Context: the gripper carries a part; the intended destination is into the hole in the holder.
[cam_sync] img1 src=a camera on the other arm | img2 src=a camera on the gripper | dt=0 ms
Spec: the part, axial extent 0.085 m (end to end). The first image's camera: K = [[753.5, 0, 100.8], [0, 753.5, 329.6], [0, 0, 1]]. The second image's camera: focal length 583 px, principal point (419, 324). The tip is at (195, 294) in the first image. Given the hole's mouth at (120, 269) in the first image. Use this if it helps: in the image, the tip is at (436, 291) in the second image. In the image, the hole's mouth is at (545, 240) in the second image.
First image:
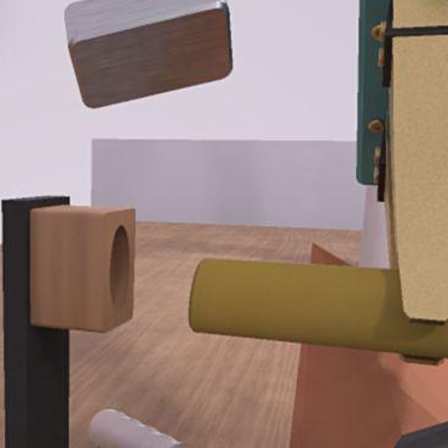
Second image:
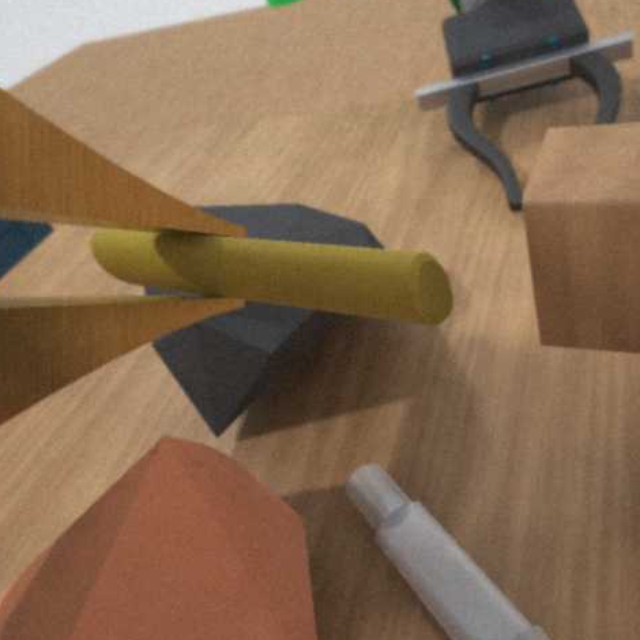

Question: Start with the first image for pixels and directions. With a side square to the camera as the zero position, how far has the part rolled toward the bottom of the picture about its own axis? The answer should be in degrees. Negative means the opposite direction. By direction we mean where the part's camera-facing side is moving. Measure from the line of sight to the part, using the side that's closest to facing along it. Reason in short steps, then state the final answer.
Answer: Across its tip, its midline runs from (190, 326) to (201, 263)
Square to the camera, that would run from (193, 327) to (198, 261)
So it's rolled about 14° toward the top of the picture
Final answer: -14
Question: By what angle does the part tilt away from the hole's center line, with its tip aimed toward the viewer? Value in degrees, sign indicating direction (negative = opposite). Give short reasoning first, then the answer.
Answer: If it were straight, the part would be seen about 75° from end-on
It's seen about 71° from end-on
Its tail end leans 75 - 71 = 4° toward the viewer, so its tip points away from the viewer
Final answer: -4
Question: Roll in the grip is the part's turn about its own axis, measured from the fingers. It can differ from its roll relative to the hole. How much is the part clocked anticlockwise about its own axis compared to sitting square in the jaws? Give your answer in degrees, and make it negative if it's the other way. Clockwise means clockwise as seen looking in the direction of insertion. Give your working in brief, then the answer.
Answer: Across its tip, its midline runs from (190, 326) to (201, 263)
Square in the fingers, that would run from (186, 320) to (204, 270)
So it's rolled about 25° anticlockwise
Final answer: 25
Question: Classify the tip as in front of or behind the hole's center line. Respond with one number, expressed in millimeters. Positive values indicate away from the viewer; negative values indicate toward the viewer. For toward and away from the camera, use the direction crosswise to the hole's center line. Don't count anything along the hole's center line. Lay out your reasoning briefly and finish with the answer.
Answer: The first image: tip at (195, 294), hole at (120, 269)
The second image: tip at (436, 291), hole at (545, 240)
Let g be the gap along the axis, d the offset away from the first image's camera, and s the offset downward in the first image
s ≈ 5.2 mm
In the first image it looks 21.0 mm out along the axis: 0.93 g + 0.36 d = 21.0
In the second image it looks 9.5 mm across the axis (down is positive): 0.73 d + 0.69 s = 9.5
Solving: g = 19.4 mm, d = 8.1 mm
Final answer: 8.1
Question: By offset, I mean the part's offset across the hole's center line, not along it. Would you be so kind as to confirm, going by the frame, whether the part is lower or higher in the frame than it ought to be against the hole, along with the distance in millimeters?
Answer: Lower, 5.2 mm
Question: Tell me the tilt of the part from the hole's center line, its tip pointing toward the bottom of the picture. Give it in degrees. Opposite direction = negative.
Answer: 0
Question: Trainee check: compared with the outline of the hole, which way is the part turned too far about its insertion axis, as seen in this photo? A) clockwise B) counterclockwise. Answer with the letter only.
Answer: A
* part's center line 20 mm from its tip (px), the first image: (269, 300)
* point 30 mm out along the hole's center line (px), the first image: (229, 277)
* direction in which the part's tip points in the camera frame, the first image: [-0.90, -0.10, 0.44]
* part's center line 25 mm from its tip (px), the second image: (325, 279)
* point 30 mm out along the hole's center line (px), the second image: (390, 239)
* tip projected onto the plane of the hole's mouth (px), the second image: (540, 296)
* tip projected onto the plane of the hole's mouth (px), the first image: (128, 288)
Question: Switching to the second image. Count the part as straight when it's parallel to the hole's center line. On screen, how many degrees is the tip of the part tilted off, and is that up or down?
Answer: 3°, down
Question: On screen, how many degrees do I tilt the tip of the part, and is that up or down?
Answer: 3°, up
